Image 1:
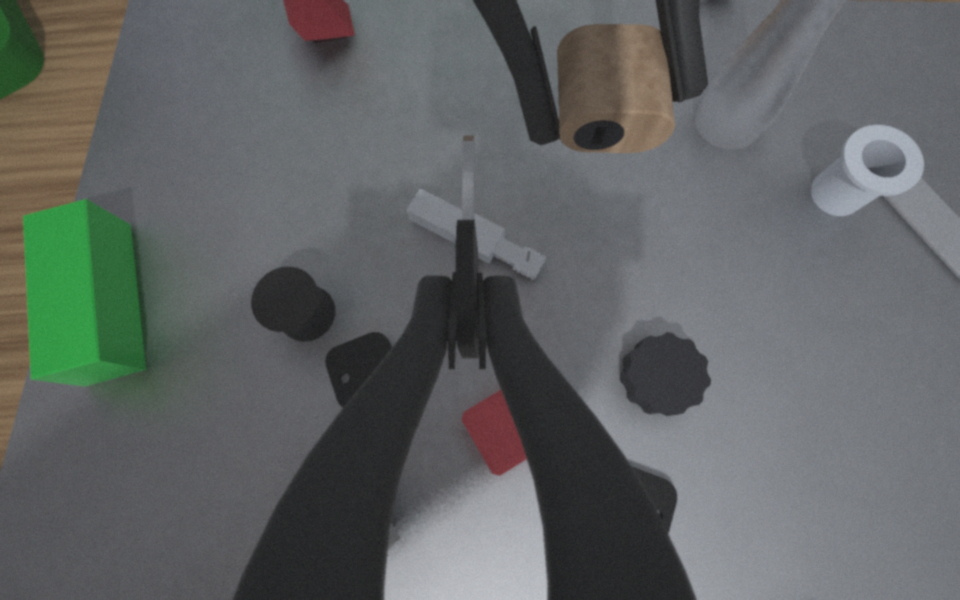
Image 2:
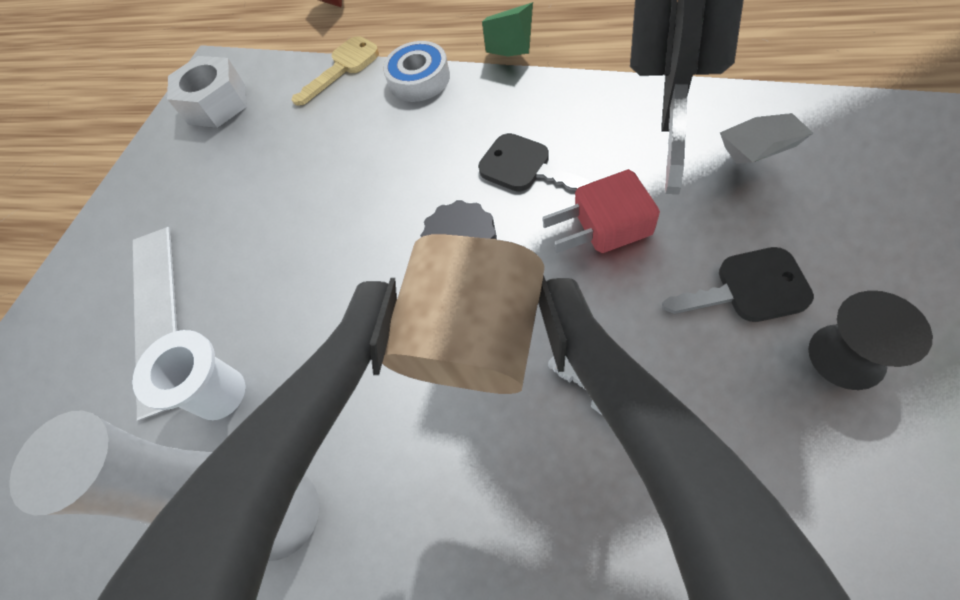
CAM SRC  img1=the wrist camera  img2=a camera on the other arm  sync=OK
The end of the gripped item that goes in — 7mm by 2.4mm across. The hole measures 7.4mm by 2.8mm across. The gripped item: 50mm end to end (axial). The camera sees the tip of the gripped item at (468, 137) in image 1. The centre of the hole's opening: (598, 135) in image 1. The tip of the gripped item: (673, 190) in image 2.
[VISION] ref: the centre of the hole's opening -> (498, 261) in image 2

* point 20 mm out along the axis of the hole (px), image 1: (603, 204)
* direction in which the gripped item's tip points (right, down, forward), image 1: [0.00, -0.97, 0.26]
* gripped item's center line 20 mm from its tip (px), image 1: (468, 218)
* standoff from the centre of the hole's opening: 10.8 mm
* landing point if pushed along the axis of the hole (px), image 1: (469, 98)
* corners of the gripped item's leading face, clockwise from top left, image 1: (463, 135), (474, 135), (474, 140), (463, 140)
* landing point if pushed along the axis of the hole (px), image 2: (669, 240)

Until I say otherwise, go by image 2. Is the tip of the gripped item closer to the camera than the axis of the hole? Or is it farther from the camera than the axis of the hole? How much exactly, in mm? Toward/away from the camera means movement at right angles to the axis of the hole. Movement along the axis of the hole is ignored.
17.4 mm closer

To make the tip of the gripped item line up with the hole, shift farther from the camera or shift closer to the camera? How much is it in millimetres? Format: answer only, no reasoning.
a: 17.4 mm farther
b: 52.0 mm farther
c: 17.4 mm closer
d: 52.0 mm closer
a

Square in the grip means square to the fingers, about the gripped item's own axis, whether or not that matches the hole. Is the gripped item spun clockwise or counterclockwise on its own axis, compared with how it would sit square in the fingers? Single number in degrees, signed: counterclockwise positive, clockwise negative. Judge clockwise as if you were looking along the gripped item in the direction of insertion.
3.4

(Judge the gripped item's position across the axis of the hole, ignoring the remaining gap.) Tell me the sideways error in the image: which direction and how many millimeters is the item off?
Right, 31.7 mm

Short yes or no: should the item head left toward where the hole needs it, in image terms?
Yes

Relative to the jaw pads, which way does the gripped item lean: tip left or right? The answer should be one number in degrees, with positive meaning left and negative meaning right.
0.0
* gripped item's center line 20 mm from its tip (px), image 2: (677, 111)
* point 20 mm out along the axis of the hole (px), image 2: (515, 186)
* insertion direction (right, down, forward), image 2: [-0.21, 0.90, -0.39]

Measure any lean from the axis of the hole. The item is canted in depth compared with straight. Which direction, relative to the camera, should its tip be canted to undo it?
Away from the camera

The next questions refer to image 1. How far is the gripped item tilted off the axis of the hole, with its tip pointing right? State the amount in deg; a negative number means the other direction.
-0.7
